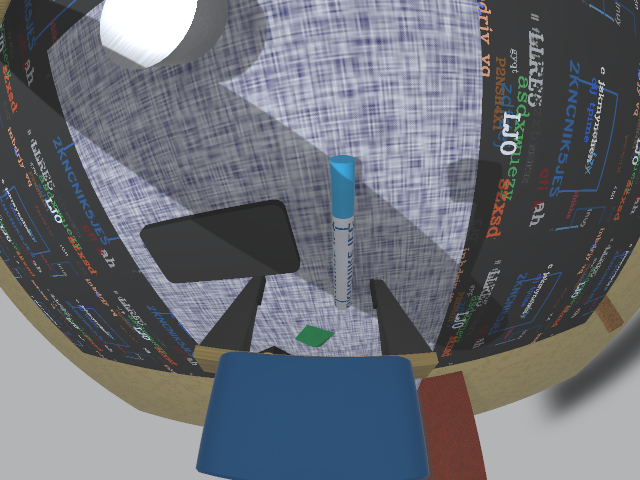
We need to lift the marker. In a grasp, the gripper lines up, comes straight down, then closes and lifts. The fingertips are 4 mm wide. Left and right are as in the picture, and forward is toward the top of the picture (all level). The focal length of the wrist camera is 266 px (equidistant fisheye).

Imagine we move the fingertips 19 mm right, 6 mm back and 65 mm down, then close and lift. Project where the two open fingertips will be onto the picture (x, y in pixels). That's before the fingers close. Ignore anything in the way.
(307, 221) and (382, 224)

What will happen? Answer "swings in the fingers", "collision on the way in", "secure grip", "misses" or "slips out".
secure grip
